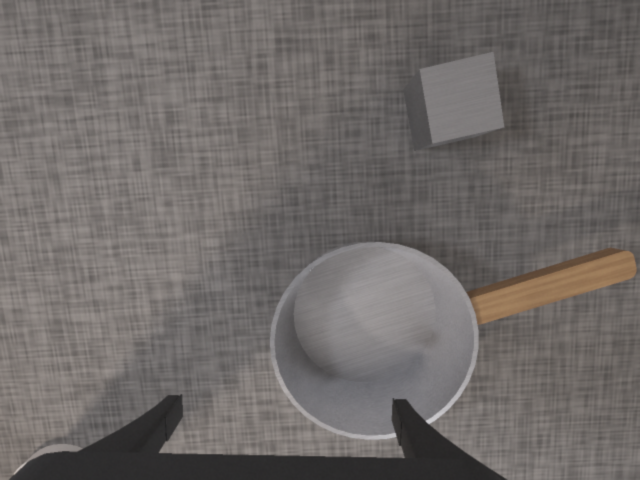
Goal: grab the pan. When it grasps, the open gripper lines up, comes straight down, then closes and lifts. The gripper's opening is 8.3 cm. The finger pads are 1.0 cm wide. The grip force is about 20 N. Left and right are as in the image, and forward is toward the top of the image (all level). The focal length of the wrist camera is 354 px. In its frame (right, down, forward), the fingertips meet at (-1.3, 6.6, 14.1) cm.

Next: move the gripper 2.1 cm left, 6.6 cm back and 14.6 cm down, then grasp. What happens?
It swings in the fingers, since they grip too far from its center of mass.

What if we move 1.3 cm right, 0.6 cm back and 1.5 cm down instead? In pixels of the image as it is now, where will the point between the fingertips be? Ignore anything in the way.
(319, 399)

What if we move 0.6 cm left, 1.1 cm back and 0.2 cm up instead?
(272, 435)

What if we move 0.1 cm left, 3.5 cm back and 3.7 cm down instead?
(293, 424)

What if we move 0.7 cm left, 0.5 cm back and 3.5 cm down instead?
(281, 372)
